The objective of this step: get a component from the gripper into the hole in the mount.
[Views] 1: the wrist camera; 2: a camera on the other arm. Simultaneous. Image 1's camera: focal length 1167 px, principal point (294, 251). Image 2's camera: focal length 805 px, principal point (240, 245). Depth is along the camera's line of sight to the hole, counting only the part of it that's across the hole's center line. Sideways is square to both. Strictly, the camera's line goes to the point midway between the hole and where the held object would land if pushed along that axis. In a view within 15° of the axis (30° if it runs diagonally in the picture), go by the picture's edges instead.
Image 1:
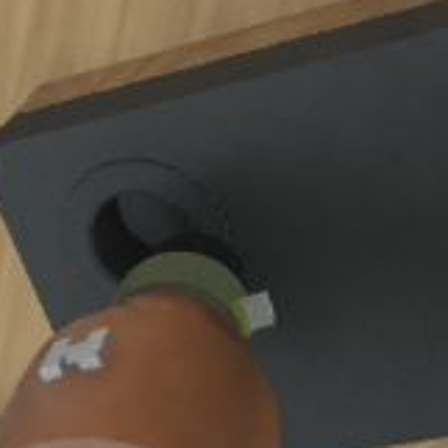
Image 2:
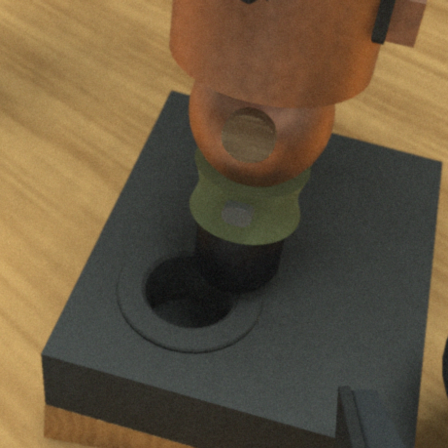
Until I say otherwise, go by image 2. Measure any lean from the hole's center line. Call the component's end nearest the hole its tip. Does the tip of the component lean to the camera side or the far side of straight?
It leans to the camera side, by 8°.
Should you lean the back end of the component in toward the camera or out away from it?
toward
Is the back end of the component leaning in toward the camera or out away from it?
away
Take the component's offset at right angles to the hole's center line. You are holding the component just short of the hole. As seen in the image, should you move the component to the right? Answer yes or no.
No
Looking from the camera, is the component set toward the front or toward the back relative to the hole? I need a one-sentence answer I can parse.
It is set toward the back.
